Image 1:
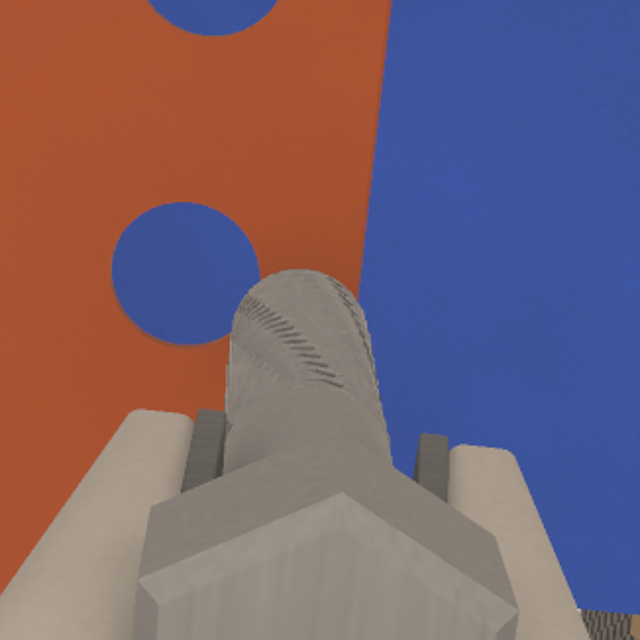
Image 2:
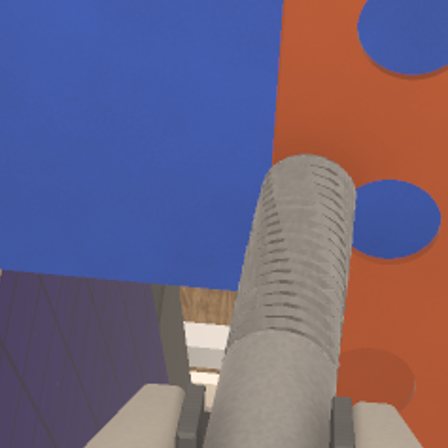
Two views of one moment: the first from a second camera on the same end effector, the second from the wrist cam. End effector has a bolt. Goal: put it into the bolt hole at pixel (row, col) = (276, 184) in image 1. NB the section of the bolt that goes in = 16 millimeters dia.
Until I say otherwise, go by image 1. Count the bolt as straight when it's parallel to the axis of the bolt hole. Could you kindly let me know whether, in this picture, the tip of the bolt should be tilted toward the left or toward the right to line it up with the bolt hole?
The tip should be tilted toward the right.
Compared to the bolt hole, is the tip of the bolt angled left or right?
Left.
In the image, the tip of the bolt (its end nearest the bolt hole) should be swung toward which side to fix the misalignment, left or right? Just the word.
right
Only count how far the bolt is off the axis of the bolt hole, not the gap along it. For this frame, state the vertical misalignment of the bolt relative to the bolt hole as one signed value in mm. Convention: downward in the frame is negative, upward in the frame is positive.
-6.5 mm
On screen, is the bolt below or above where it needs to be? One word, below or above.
below
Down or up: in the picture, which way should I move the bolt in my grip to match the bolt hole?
up
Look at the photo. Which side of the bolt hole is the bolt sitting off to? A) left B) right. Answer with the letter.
B
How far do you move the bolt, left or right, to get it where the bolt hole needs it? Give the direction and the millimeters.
13.1 mm left
